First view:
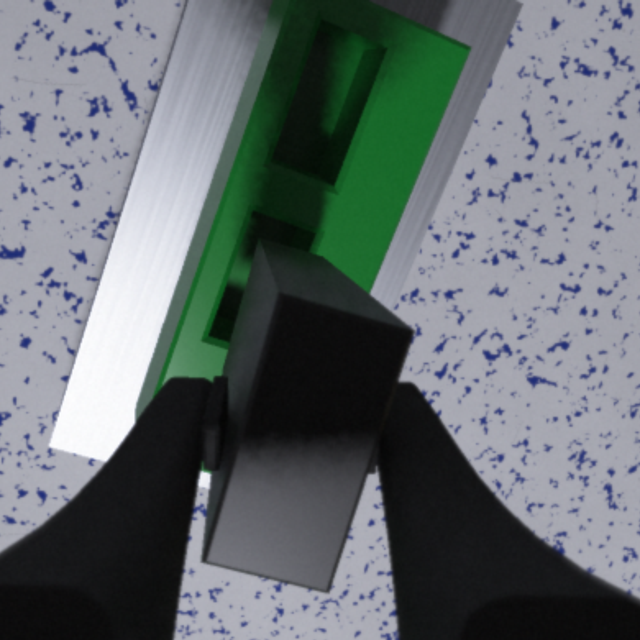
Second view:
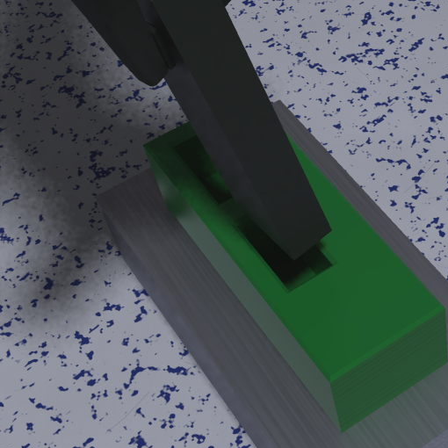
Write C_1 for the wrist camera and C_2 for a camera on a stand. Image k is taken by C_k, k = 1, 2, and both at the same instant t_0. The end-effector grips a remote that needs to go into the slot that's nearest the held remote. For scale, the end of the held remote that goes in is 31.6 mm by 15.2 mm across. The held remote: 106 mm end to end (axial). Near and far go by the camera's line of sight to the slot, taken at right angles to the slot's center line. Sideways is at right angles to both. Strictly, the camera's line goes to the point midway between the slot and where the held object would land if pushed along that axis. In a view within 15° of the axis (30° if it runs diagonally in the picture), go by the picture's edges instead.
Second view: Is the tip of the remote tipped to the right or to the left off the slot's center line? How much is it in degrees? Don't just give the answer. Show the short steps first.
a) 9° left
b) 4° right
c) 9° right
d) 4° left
Tip at (285, 219)
50 mm back along its center line: (228, 113)
If it were straight, that would be at (258, 109)
The difference has a component of 29.6 px to the left
At about 3.63 px/mm, that's 29.6 / 3.63 = 8.2 mm
Its tail end leans asin(8.2 / 50) = 9° that way, so its tip points to the right
So: c

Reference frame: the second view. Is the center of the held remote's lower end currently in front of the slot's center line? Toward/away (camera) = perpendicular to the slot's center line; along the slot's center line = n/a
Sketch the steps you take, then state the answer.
The second view: tip at (285, 219), slot at (283, 242)
The first view: tip at (271, 313), slot at (262, 286)
Let g be the gap along the axis, d the offset away from the second view's camera, and s the offset to the right in the second view
s ≈ 2.4 mm
In the second view it looks 6.9 mm out along the axis: 0.61 g + 0.79 d = 6.9
In the first view it looks -0.8 mm across the axis (right is positive): 0.93 d + 0.38 s = -0.8
Solving: g = 13.7 mm, d = -1.8 mm
So: Yes

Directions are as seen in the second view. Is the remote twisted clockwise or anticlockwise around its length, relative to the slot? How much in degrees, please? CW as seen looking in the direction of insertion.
Anticlockwise, 4°

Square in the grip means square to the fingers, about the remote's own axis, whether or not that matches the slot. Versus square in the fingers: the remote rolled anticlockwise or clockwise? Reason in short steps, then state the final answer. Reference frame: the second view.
Across its tip, its midline runs from (267, 233) to (302, 206)
Square in the fingers, that would run from (271, 235) to (298, 203)
So it's rolled about 15° clockwise
So: Clockwise
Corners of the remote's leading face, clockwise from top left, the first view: (260, 240), (319, 257), (282, 382), (225, 366)
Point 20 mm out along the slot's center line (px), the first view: (273, 308)
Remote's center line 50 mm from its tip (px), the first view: (281, 353)
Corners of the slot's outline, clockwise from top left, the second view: (236, 223), (278, 199), (332, 262), (288, 288)
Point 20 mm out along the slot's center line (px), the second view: (273, 204)
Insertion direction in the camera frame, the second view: [0.02, 0.59, 0.81]
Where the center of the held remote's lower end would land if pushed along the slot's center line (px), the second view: (291, 245)
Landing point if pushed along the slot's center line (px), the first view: (264, 298)
